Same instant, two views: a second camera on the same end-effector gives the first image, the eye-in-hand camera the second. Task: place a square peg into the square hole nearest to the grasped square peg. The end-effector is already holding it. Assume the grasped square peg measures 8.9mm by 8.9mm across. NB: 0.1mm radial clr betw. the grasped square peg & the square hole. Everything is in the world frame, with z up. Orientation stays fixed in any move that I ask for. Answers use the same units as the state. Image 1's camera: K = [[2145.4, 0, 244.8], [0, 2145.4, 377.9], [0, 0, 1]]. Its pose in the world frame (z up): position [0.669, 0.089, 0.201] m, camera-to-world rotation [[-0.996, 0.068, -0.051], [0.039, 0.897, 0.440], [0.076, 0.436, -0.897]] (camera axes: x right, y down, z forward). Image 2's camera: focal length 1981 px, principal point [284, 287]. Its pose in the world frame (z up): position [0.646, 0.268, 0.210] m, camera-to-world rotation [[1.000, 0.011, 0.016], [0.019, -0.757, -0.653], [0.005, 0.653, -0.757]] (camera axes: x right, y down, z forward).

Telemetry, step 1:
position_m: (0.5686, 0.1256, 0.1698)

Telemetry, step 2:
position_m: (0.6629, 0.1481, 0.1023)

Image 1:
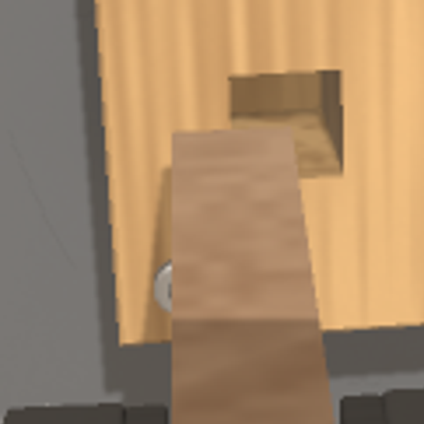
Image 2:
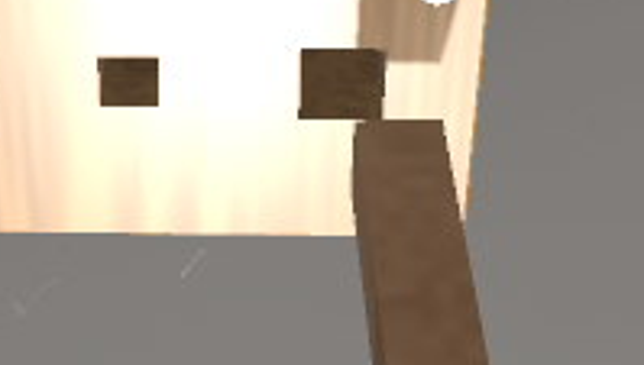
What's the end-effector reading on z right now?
0.1023
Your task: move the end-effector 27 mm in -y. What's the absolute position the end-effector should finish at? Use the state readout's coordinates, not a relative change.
(0.6629, 0.1211, 0.1023)
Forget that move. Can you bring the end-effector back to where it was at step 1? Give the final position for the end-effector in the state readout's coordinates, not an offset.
(0.5686, 0.1256, 0.1698)
